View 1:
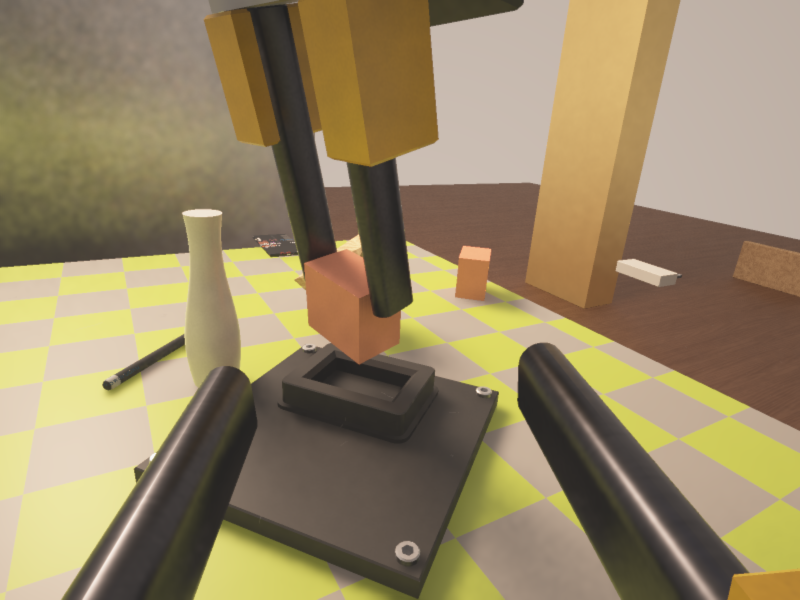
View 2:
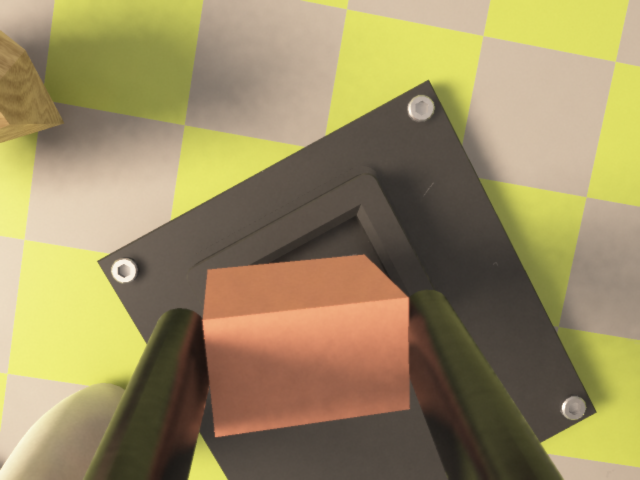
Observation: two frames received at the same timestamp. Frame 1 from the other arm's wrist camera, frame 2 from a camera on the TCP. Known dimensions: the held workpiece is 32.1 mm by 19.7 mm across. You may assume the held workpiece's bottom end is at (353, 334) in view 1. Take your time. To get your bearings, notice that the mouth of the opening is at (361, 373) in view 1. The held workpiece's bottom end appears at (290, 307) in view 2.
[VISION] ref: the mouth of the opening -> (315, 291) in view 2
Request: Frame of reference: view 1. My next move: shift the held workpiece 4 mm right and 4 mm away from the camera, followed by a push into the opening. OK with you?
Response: Not yet. That move goes the wrong way. Swing the held workpiece's tail end 10° away from the camera, pivoting on its leading end. Turn it 25° counterclockwise, as seen from its tail end. Move the held workpiece 4 mm right and 4 mm toward the camera. Then push it straight in.
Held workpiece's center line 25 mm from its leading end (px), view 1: (352, 277)
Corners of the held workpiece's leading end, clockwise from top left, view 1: (308, 325), (347, 308), (399, 343), (359, 364)
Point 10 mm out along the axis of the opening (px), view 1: (362, 351)
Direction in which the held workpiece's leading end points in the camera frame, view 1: [-0.04, 0.85, 0.52]
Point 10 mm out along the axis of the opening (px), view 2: (317, 299)
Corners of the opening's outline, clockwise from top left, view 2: (228, 285), (357, 215), (401, 296), (274, 365)
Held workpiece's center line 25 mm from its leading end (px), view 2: (309, 359)
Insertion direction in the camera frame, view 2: [-0.04, -0.09, 0.99]
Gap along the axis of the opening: 15 mm
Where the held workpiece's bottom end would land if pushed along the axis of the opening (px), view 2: (291, 293)
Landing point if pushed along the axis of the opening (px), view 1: (352, 368)
